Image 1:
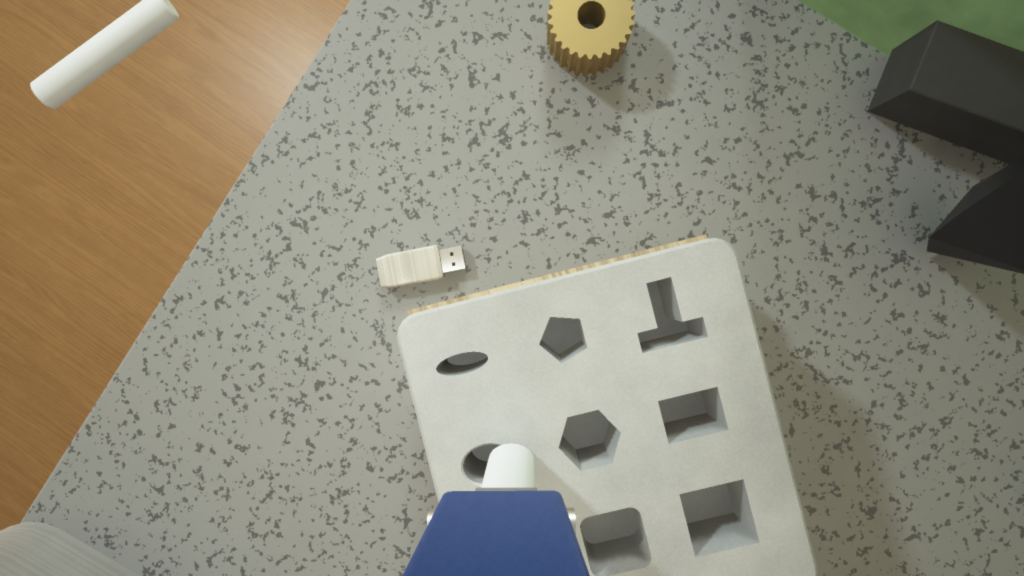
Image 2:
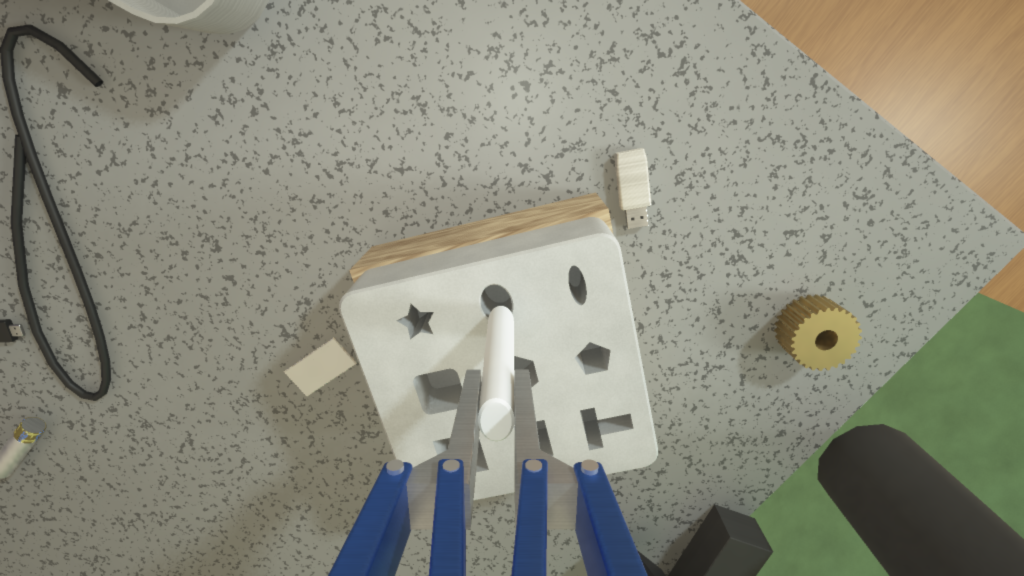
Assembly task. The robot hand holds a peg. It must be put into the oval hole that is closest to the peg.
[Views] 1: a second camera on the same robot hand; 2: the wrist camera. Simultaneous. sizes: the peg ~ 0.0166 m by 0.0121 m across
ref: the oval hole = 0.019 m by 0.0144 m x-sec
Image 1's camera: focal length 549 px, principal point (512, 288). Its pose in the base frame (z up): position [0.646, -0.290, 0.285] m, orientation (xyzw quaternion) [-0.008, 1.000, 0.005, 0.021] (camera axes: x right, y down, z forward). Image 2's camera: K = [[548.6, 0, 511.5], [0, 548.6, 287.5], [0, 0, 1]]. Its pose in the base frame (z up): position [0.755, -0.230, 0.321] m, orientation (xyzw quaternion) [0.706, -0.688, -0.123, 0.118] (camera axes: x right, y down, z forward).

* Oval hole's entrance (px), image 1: (487, 464)
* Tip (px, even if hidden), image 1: (511, 459)
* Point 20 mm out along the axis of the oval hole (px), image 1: (482, 484)
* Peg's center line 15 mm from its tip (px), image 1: (509, 473)
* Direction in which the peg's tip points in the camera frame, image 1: [0.04, 0.00, 1.00]
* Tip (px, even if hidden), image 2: (500, 321)
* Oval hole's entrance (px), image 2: (496, 304)
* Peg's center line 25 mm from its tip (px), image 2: (499, 344)
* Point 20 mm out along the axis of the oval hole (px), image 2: (494, 320)
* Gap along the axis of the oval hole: 0.2 mm
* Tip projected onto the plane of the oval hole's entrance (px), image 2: (501, 321)
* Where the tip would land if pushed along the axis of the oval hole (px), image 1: (511, 459)
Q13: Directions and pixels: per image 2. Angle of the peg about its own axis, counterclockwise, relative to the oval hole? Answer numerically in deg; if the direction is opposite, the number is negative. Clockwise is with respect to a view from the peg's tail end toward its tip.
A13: -14
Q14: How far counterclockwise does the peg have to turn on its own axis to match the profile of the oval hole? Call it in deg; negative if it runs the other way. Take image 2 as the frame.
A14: 14
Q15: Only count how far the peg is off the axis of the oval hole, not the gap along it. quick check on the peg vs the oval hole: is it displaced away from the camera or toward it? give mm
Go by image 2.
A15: away from the camera, 8.5 mm
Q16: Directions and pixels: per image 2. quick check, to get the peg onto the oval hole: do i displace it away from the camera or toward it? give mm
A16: toward the camera, 8.5 mm
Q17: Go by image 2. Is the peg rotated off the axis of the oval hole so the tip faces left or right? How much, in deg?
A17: 1° left
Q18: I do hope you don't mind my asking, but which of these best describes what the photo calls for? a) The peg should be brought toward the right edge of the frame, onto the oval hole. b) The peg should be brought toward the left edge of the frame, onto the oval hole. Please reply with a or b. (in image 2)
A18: b
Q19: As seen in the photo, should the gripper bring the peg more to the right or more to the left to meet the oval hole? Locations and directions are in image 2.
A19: It should bring it more to the left.
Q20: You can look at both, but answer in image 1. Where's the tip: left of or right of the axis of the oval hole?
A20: Right
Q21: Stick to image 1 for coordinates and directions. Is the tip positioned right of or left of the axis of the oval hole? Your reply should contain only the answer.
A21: Right
